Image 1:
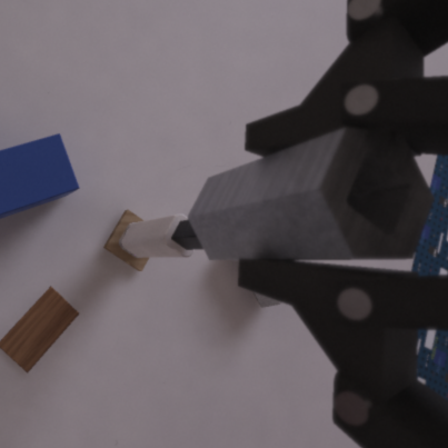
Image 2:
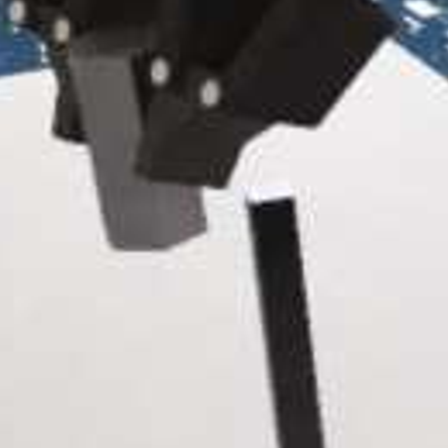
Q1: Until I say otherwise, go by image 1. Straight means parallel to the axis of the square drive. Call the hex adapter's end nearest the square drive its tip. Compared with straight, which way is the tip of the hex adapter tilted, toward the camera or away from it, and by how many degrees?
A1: Away from the camera, 2°
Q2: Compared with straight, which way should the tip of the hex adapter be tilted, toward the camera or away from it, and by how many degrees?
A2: Toward the camera, 2°
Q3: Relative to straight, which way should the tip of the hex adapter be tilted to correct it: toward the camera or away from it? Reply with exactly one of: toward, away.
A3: toward
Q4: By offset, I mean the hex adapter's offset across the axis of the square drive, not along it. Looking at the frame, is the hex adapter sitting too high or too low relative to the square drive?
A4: Too high
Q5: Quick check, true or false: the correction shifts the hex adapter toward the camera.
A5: False
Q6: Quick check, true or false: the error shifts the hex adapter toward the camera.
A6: True
